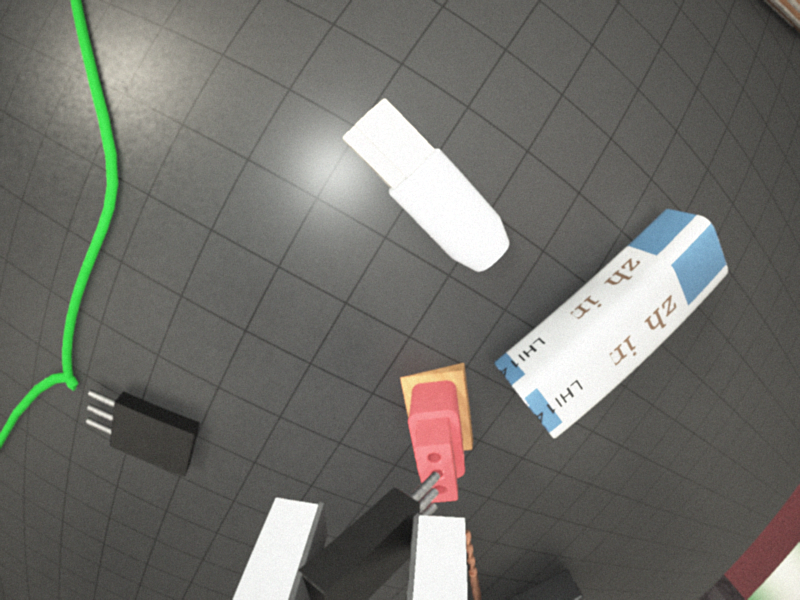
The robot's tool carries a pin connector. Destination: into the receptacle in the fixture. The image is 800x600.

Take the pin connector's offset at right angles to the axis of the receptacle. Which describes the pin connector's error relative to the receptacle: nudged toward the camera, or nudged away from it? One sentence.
It's nudged toward the camera.
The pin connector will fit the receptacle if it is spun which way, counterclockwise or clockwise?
counterclockwise
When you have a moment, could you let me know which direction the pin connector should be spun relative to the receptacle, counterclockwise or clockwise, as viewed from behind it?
Counterclockwise
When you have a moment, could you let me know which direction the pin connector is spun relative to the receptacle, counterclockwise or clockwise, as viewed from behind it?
Clockwise
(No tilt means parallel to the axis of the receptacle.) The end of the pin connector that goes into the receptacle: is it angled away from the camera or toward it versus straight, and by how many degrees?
Toward the camera, 4°
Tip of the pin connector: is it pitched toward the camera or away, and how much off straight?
Toward, 4°
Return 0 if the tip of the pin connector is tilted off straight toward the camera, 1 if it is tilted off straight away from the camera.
0
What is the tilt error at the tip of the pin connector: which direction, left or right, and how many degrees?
Right, 34°
